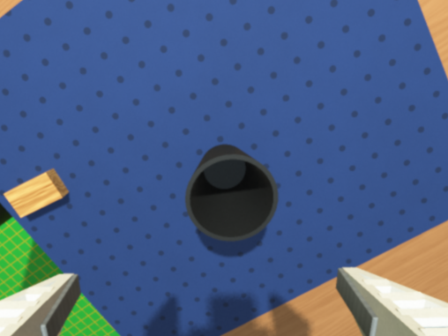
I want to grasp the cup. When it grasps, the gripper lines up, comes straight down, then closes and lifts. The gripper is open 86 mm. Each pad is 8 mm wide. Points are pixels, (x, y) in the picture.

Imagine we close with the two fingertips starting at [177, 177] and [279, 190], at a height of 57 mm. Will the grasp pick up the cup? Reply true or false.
true
